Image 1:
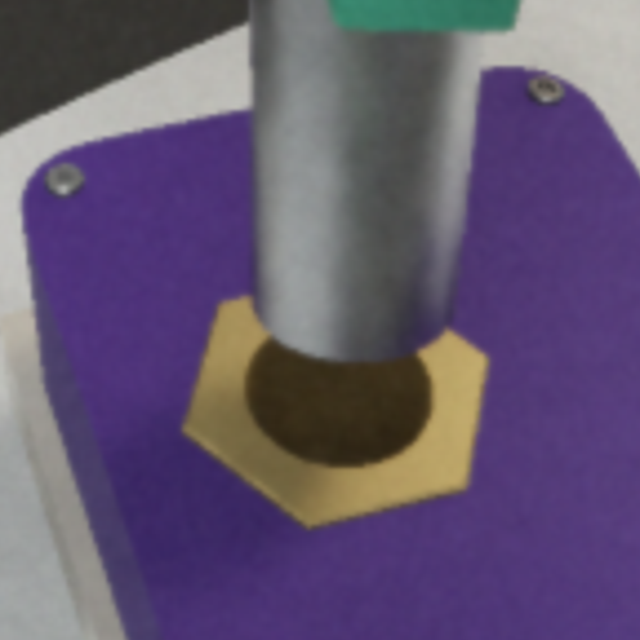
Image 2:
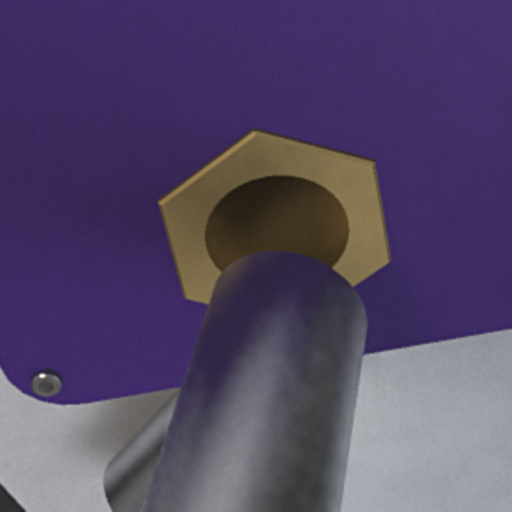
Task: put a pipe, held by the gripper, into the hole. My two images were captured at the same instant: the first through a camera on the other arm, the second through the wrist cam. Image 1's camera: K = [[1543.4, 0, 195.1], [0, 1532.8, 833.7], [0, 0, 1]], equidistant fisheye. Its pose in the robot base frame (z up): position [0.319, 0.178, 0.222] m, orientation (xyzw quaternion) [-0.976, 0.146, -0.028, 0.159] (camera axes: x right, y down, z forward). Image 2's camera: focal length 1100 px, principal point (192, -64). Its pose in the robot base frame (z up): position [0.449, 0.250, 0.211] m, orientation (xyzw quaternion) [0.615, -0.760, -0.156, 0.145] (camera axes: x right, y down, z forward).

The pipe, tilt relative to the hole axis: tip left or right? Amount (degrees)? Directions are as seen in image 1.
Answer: 5 degrees right

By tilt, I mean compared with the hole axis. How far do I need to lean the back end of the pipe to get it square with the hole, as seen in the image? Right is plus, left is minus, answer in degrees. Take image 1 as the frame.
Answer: 5°

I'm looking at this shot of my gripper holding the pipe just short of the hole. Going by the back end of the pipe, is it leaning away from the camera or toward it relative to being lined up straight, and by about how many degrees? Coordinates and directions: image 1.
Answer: Away from the camera, 15°

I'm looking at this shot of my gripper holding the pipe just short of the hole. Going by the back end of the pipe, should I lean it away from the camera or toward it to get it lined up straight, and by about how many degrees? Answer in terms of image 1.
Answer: Toward the camera, 15°

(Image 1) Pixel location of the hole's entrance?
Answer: (339, 389)

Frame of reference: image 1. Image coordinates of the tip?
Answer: (353, 300)

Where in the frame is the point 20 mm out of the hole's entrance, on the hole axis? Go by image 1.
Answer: (360, 254)

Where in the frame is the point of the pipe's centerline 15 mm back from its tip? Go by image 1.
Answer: (360, 155)

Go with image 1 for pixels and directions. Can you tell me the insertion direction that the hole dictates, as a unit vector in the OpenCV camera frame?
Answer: [-0.01, 0.32, 0.95]

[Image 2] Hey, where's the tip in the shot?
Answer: (288, 313)

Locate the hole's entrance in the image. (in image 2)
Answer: (277, 234)

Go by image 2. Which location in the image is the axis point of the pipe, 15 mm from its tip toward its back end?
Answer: (263, 419)

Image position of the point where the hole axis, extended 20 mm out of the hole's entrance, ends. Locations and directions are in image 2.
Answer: (295, 357)

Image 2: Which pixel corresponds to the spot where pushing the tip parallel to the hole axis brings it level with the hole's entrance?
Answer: (276, 234)

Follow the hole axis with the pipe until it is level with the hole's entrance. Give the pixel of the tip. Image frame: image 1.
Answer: (339, 388)
